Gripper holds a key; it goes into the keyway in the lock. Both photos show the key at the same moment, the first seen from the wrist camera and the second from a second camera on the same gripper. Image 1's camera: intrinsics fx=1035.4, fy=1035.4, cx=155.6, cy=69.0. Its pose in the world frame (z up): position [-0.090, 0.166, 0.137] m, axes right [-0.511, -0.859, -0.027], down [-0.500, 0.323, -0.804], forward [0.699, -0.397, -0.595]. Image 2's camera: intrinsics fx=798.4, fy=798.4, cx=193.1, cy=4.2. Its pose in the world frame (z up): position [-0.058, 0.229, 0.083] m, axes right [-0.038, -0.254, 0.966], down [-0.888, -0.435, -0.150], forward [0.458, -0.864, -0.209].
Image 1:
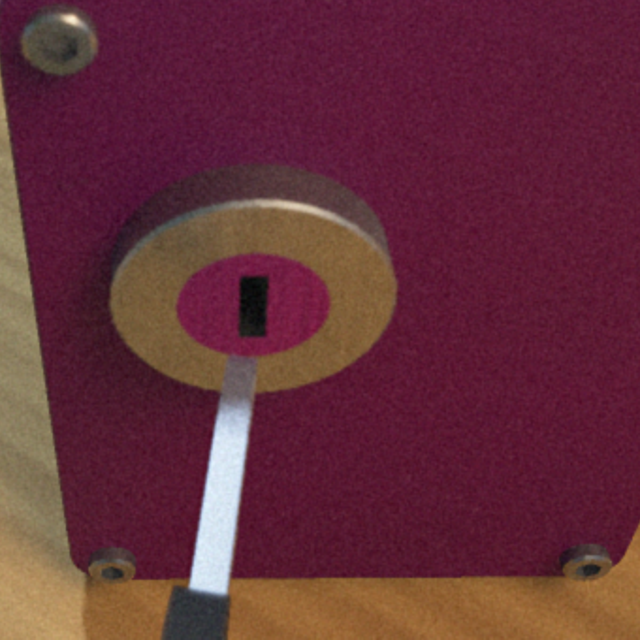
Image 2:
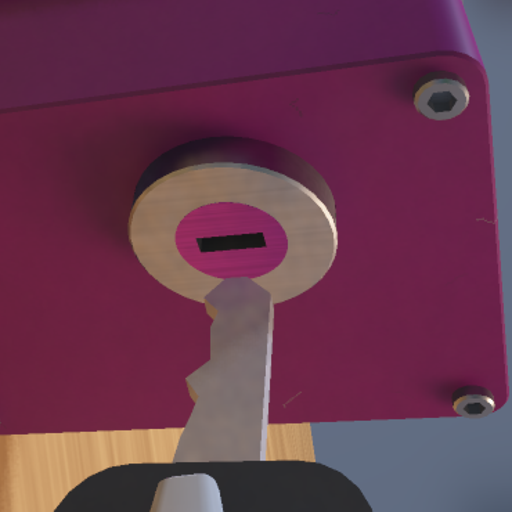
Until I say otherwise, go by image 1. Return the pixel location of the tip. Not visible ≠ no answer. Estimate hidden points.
[243, 365]
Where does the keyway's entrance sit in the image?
[253, 307]
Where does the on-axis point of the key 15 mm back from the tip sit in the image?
[219, 529]
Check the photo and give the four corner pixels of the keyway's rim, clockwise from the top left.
[239, 275], [269, 275], [266, 337], [237, 337]
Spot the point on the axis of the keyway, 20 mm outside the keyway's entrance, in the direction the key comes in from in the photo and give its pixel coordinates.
[270, 508]
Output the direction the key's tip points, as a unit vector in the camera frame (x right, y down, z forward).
[0.18, -0.58, 0.79]
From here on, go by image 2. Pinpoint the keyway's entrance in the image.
[231, 242]
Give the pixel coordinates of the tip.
[238, 285]
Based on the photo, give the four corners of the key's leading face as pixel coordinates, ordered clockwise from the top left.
[225, 278], [247, 276], [250, 292], [229, 294]
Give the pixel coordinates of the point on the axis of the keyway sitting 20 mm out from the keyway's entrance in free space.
[219, 390]
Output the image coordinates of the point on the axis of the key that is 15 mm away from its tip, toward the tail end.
[225, 390]
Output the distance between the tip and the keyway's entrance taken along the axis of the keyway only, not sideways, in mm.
7.9
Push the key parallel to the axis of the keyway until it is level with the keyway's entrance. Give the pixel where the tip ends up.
[241, 233]
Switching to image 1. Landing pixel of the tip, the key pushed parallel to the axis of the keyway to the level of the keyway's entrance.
[238, 295]
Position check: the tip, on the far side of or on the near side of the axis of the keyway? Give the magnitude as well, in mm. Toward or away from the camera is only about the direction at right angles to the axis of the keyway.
1.8 mm to the near side
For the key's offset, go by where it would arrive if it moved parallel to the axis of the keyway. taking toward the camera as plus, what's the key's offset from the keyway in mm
+1.8 mm
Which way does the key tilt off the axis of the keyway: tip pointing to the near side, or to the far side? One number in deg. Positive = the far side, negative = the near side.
1
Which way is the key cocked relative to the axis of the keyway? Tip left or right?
Right
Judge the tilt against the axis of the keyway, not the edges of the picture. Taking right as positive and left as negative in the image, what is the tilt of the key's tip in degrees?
10°
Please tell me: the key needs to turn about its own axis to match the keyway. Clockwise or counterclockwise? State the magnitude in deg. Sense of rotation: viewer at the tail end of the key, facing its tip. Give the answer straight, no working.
1° counterclockwise
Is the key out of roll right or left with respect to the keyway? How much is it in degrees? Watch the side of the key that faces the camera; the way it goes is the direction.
1° right
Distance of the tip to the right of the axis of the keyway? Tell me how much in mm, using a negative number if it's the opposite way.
-1.3
